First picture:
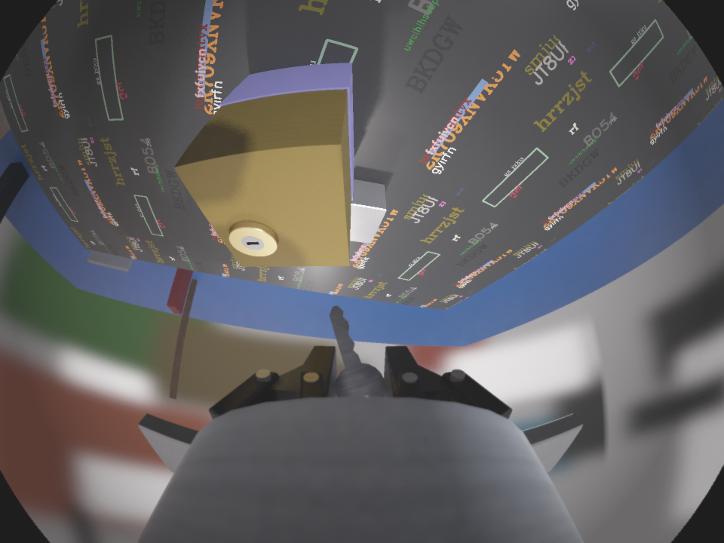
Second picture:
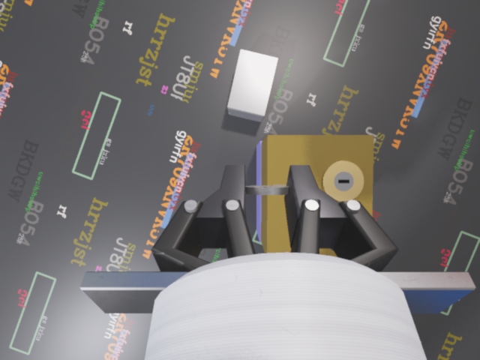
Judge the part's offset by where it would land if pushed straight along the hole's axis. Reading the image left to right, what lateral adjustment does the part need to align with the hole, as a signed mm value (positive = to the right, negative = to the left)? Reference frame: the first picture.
-42 mm

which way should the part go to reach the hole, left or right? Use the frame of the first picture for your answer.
left

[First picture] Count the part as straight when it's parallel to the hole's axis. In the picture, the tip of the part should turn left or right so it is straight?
right

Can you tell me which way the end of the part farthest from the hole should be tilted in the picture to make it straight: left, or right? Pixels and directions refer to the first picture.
Left

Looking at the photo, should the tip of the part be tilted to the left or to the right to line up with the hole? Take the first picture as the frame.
To the right.

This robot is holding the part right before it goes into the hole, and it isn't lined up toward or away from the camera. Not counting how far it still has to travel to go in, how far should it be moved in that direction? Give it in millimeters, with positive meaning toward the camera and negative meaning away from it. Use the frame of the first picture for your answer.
-15 mm

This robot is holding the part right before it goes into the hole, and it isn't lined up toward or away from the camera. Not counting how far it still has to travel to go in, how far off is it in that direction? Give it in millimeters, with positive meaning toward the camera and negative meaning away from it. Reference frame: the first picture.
+15 mm

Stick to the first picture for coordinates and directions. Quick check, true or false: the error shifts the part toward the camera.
True
